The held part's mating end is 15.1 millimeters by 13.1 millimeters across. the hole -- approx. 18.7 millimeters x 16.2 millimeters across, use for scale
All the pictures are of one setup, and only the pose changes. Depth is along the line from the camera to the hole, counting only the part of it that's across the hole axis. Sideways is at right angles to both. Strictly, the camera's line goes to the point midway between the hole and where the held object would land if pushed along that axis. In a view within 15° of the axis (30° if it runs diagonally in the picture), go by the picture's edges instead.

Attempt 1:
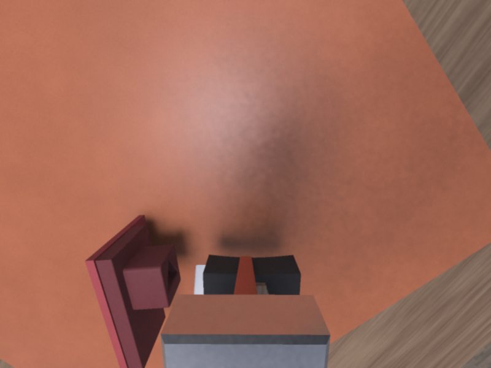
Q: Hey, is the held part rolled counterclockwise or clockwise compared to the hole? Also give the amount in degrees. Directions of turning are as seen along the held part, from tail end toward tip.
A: Clockwise, 4 degrees
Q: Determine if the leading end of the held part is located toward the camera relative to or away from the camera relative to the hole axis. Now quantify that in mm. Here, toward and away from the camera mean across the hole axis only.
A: Toward, 4.8 mm
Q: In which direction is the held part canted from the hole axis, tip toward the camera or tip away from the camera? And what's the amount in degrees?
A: Toward, 3 degrees
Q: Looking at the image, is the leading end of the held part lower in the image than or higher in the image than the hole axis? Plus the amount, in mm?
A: Lower, 3.4 mm
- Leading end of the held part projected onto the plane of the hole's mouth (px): (168, 281)
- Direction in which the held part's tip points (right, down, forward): [-1.00, 0.00, 0.00]

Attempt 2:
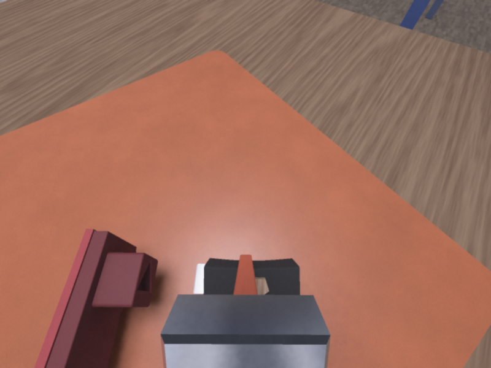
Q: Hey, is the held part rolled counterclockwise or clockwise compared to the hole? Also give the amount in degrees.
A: Counterclockwise, 24 degrees
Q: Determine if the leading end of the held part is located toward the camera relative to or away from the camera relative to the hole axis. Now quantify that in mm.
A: Toward, 3.3 mm
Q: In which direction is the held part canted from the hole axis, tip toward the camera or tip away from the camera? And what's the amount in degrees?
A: 0 degrees
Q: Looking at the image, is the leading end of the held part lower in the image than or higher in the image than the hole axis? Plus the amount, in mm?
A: Higher, 0.5 mm
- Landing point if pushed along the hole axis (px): (144, 279)
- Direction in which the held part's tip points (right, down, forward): [-1.00, 0.00, 0.00]

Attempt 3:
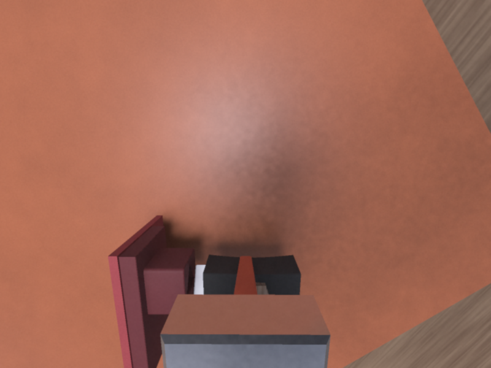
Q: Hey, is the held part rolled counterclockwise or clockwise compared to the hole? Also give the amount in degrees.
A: 0 degrees
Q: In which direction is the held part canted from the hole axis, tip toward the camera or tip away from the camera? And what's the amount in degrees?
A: 0 degrees
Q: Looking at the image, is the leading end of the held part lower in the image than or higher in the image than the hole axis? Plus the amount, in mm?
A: 0.0 mm
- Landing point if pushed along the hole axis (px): (190, 279)
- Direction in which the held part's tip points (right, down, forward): [-1.00, 0.00, 0.00]

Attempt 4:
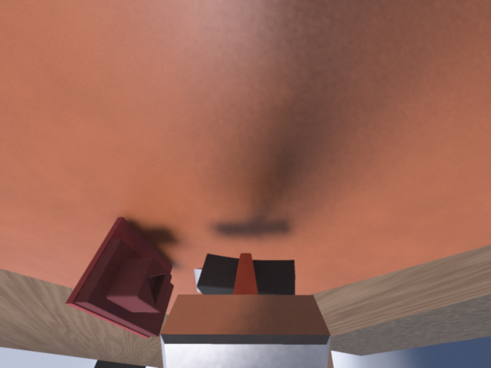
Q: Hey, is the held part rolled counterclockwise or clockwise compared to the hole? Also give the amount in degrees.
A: Clockwise, 1 degree
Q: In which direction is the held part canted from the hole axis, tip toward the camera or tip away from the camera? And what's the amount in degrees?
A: 0 degrees
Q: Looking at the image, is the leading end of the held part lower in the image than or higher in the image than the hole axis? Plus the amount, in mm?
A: Higher, 5.0 mm
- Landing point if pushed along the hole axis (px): (156, 276)
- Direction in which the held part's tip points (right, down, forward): [-0.97, 0.01, 0.25]

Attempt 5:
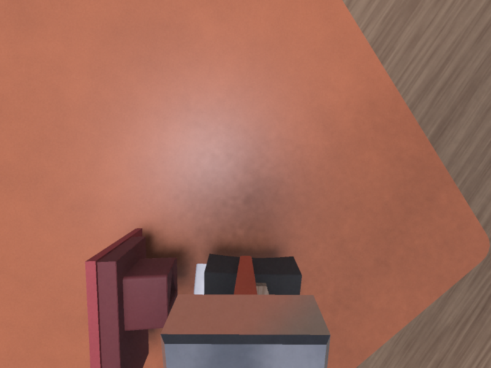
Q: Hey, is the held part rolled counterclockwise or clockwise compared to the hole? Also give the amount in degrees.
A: Counterclockwise, 8 degrees
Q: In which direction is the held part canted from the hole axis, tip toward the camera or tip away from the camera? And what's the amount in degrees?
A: Away, 3 degrees
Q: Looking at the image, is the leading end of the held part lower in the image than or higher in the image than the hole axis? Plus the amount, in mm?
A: Higher, 5.1 mm
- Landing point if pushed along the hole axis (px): (174, 279)
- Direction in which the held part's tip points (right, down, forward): [-1.00, -0.04, -0.03]

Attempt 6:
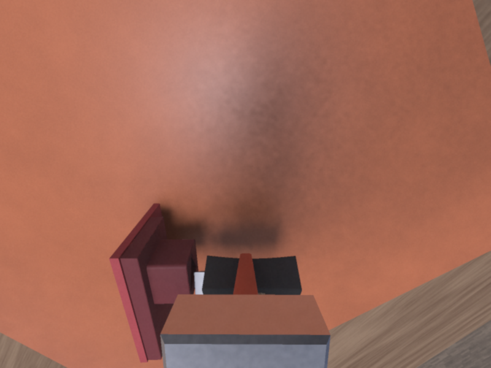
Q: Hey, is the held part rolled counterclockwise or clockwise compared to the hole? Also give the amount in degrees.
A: Counterclockwise, 19 degrees
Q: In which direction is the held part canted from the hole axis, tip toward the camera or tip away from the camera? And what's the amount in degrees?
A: Away, 1 degree
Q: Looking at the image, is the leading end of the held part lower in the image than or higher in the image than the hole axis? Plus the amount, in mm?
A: Lower, 5.4 mm
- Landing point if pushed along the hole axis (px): (192, 280)
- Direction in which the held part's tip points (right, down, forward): [-1.00, 0.00, 0.00]

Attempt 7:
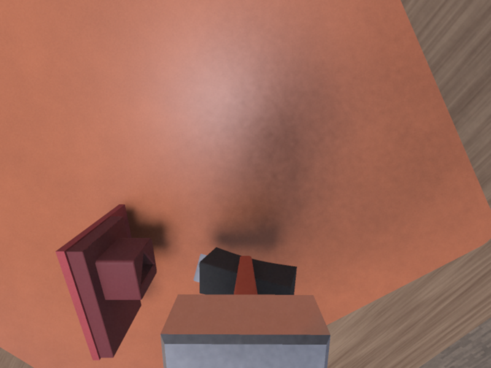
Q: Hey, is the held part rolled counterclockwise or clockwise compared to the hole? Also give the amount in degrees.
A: Clockwise, 7 degrees
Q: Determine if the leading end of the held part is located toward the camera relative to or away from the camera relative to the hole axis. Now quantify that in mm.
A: Away, 3.1 mm
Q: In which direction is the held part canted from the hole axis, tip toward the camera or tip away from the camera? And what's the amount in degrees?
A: Away, 17 degrees
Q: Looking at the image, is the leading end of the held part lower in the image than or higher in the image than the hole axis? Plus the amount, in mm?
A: Higher, 0.5 mm
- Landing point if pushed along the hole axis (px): (149, 266)
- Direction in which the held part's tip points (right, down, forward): [-0.93, -0.12, 0.35]

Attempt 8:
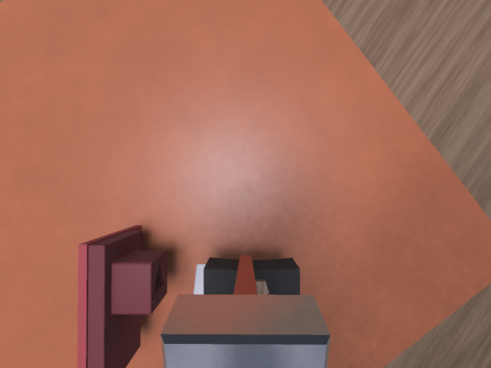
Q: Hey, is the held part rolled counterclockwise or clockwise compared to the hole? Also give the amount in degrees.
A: 0 degrees
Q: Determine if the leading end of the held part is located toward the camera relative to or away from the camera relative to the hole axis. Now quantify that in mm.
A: Toward, 0.2 mm
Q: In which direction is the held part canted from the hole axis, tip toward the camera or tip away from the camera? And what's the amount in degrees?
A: 0 degrees
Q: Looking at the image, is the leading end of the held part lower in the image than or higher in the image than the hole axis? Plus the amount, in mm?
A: Lower, 0.2 mm
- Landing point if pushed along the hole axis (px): (159, 280)
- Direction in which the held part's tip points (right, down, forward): [-1.00, 0.00, 0.00]
